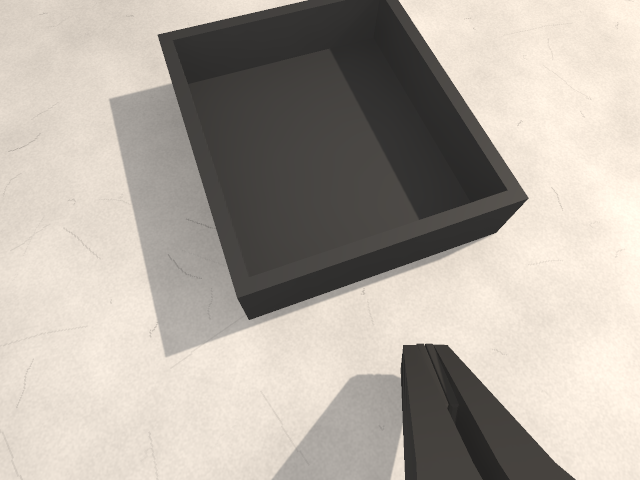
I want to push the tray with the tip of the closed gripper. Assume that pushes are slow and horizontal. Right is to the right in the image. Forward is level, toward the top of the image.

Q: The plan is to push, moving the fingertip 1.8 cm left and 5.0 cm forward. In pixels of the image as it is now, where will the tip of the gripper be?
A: (344, 182)

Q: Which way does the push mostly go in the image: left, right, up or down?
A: up

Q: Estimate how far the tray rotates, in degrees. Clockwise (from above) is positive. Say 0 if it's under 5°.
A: 0

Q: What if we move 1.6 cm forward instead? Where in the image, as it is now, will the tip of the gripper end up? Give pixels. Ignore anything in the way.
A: (416, 292)

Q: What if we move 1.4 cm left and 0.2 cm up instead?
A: (365, 353)
